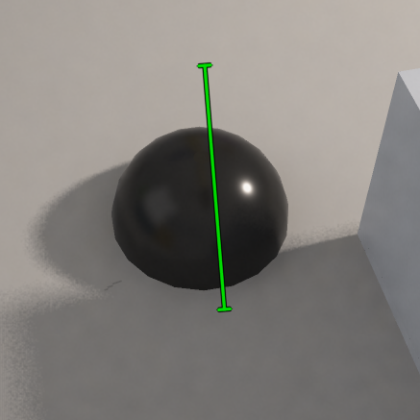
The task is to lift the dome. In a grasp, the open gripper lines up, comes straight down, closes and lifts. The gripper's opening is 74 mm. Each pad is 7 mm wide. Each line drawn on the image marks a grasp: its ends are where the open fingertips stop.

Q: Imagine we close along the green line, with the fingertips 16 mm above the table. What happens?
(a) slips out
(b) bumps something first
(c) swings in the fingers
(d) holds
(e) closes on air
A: a
